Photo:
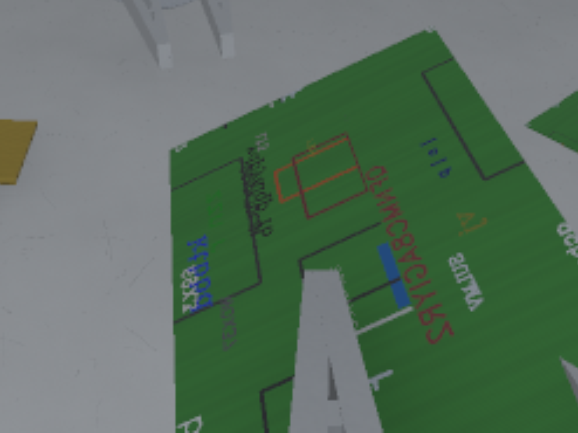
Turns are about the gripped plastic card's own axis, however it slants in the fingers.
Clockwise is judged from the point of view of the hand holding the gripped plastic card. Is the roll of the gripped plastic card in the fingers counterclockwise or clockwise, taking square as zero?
Counterclockwise

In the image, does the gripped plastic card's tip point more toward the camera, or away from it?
Away

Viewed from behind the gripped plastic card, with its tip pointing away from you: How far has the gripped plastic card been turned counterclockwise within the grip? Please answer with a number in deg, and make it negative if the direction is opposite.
27.8
